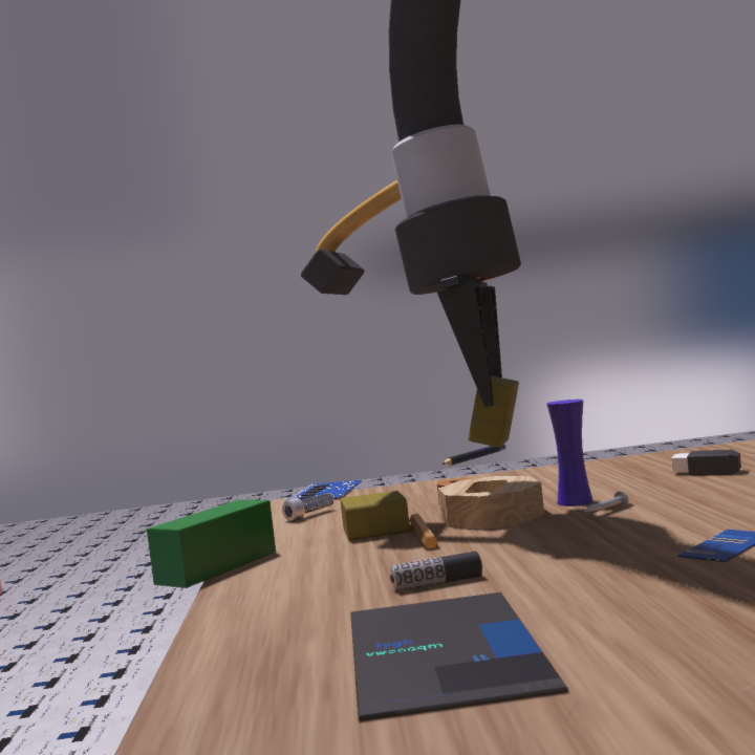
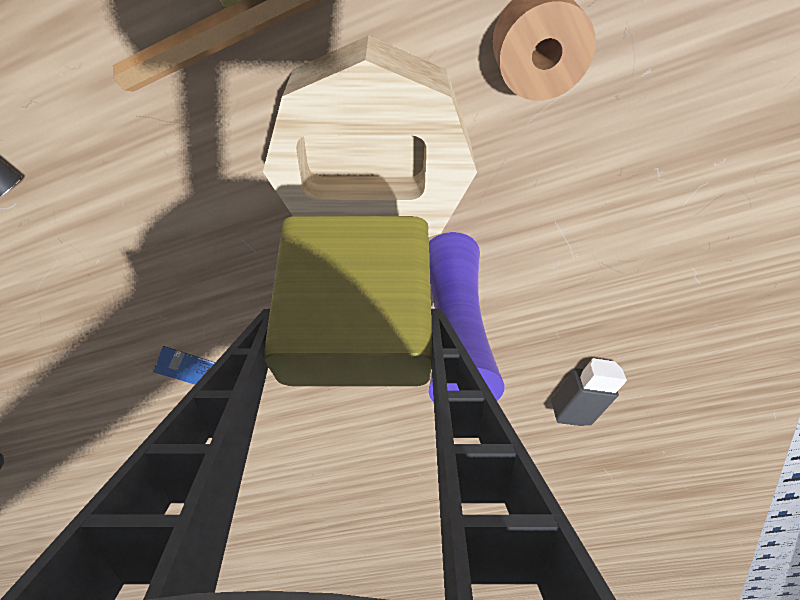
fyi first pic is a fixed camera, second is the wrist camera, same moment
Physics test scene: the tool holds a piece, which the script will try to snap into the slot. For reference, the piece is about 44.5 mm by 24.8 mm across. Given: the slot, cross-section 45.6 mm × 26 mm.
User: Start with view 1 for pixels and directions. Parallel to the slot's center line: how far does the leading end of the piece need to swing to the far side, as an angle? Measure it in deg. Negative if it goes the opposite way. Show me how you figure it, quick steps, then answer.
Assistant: If it were straight, the piece would be seen about 83° from end-on
It's seen about 80° from end-on
Its tail end leans 83 - 80 = 3° to the near side, so its leading end points to the far side
So: -3

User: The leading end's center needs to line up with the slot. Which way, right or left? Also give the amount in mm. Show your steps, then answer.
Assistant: Leading end at (488, 439), slot at (486, 486)
Gap along the axis ≈ 34.3 mm
Pushed straight in, it lands at (493, 485)
Its miss has a component of 6.9 px right
Scale that way ≈ 1.36 px/mm
Offset = 6.9 / 1.36 = 5.1 mm
So: 5.1 mm left

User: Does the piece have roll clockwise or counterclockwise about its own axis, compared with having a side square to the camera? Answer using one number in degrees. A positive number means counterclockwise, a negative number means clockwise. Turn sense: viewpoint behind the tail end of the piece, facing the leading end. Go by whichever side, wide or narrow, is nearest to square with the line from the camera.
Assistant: -8

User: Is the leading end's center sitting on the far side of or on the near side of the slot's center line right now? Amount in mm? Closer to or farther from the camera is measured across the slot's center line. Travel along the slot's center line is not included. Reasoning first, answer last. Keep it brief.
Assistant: View 1: leading end at (488, 439), slot at (486, 486)
View 2: leading end at (357, 239), slot at (362, 169)
Let g be the gap along the axis, d the offset away from view 1's camera, and s the offset to the right in view 1
s ≈ 5.1 mm
In view 1 it looks 33.6 mm out along the axis: 0.98 g + 0.18 d = 33.6
In view 2 it looks 0.6 mm across the axis (right is positive): 0.95 d + 0.32 s = 0.6
Solving: g = 34.5 mm, d = -1.1 mm
So: 1.1 mm to the near side

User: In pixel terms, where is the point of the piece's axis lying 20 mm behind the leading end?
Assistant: (493, 413)

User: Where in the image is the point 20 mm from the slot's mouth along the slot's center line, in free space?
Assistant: (483, 459)

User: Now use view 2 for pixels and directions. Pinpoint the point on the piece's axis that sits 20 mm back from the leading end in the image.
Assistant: (354, 294)

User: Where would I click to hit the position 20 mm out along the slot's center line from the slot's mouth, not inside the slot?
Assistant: (359, 200)

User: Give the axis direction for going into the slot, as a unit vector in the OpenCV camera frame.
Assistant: [0.00, -0.70, 0.71]

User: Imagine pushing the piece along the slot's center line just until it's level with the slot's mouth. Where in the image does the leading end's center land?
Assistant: (363, 181)

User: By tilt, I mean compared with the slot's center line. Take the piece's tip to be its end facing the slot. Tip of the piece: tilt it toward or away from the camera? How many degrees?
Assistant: Away, 16°
